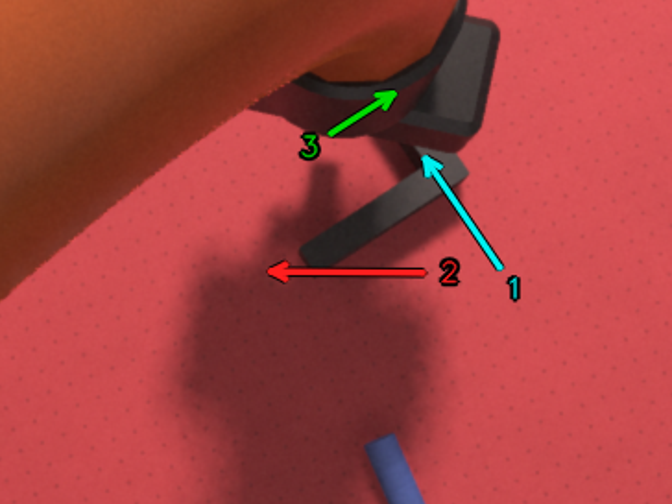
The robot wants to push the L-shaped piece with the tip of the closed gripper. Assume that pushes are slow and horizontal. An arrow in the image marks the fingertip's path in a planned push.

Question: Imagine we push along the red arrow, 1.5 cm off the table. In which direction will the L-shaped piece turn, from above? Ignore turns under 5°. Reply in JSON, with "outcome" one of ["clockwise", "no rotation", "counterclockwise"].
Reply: {"outcome": "clockwise"}

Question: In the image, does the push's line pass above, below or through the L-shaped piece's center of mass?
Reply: Below it

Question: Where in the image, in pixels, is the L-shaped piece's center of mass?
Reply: (391, 180)

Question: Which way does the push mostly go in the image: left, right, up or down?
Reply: left

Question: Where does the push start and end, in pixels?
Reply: From (423, 272) to (271, 271)
